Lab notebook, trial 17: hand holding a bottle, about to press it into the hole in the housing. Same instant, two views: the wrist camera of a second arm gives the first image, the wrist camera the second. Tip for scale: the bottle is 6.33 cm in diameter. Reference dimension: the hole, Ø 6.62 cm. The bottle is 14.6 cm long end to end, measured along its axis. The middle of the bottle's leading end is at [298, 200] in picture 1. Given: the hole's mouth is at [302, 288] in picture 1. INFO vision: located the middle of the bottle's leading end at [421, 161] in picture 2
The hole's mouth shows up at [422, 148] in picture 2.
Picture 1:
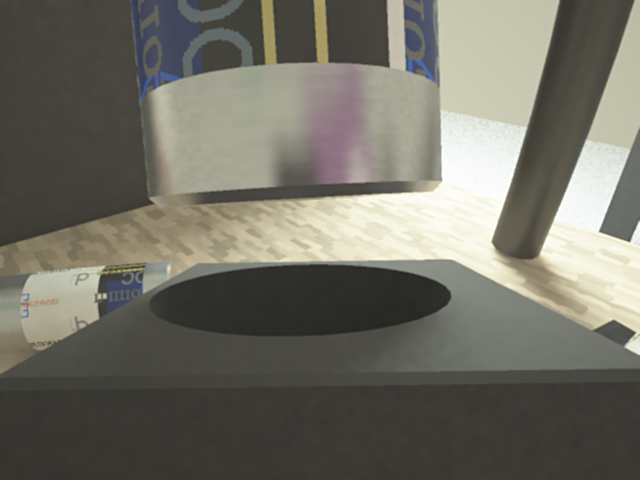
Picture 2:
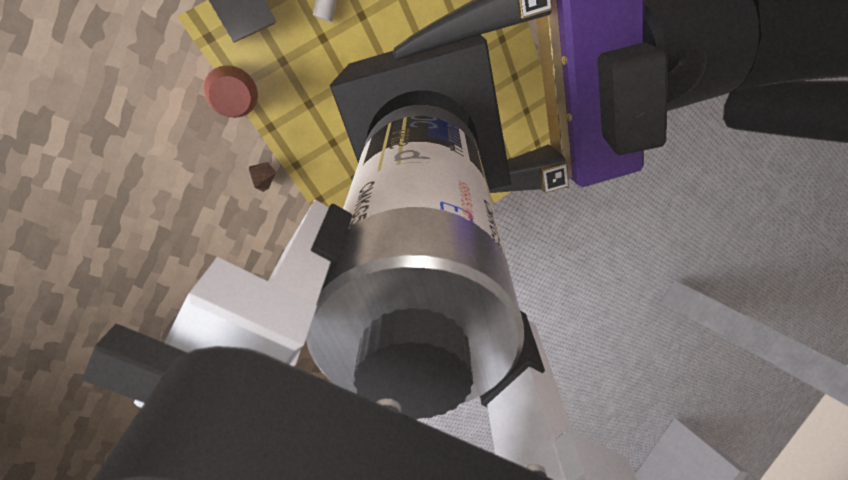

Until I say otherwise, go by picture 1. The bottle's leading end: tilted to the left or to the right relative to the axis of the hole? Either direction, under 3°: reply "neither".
neither
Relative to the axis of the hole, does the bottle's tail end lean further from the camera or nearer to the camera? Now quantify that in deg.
1° further
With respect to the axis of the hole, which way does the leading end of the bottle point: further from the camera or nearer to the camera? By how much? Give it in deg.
1° nearer
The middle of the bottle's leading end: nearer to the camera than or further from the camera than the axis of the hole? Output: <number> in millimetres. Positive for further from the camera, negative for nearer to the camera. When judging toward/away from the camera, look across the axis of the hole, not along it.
+0.6
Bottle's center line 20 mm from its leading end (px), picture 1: [293, 110]
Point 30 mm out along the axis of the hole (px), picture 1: [299, 156]
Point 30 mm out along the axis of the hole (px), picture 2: [422, 167]
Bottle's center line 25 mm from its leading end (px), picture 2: [420, 181]
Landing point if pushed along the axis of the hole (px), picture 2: [421, 149]
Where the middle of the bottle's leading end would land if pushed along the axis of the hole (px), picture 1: [301, 287]
